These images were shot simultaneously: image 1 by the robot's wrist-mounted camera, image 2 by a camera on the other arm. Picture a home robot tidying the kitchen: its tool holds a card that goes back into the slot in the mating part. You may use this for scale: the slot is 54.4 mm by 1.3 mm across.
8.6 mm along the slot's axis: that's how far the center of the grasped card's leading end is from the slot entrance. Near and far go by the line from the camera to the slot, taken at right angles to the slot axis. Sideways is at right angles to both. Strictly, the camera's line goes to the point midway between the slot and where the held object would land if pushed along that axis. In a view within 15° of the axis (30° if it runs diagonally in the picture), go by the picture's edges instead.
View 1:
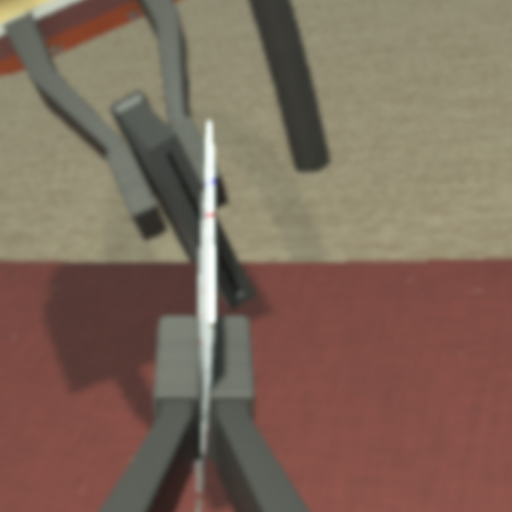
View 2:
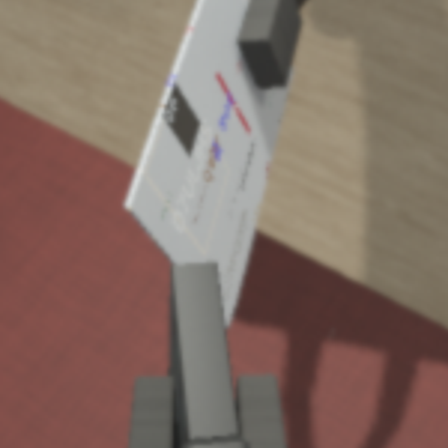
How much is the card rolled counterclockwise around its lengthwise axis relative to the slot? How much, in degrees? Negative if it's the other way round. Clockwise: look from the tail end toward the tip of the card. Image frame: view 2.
-26

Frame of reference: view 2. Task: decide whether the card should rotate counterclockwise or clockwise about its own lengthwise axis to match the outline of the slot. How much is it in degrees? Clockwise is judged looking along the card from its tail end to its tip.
Counterclockwise, 26°

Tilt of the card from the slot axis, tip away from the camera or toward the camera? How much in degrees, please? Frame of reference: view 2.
Away, 1°

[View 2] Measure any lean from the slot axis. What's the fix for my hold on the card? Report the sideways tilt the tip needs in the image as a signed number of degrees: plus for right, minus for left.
20°

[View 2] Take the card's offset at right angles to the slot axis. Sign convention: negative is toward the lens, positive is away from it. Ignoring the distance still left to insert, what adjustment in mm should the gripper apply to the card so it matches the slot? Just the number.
11

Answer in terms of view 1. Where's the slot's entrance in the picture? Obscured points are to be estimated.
[206, 228]

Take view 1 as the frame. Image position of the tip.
[204, 210]

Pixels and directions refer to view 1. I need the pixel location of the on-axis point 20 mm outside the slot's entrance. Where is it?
[230, 257]

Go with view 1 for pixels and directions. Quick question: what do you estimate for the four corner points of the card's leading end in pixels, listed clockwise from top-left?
[207, 126], [210, 127], [201, 285], [198, 285]

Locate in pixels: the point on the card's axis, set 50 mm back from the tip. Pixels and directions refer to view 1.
[204, 318]

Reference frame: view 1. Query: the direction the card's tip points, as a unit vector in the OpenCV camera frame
[-0.01, -0.44, 0.90]

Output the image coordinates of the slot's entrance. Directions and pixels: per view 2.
[189, 330]

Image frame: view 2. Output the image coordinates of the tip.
[182, 275]

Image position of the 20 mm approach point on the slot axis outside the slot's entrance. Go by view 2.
[181, 254]

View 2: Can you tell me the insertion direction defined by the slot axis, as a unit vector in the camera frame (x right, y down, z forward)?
[0.11, 0.84, -0.54]

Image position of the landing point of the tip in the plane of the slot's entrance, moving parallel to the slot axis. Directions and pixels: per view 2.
[186, 309]

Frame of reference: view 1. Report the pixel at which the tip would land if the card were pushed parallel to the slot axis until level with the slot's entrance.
[194, 198]
